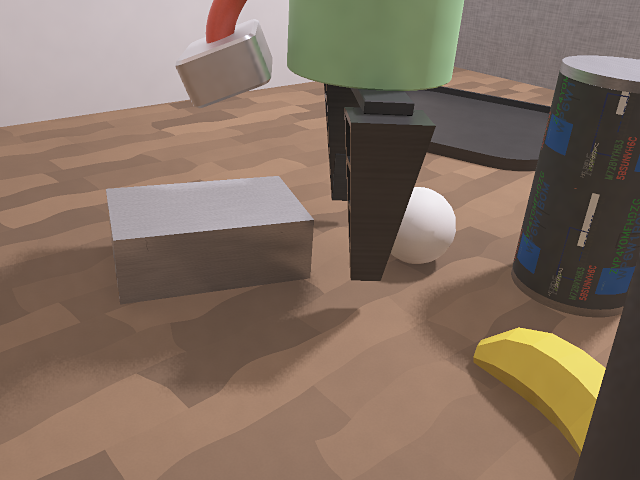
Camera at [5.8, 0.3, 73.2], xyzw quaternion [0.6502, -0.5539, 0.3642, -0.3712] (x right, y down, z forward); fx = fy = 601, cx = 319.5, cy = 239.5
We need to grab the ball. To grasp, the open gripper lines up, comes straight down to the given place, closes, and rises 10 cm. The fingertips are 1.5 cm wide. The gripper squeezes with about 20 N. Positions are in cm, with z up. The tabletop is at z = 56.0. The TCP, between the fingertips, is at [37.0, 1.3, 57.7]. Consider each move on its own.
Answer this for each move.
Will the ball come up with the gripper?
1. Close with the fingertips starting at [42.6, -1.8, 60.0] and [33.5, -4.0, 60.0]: No.
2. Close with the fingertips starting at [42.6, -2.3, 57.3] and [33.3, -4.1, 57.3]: Yes.
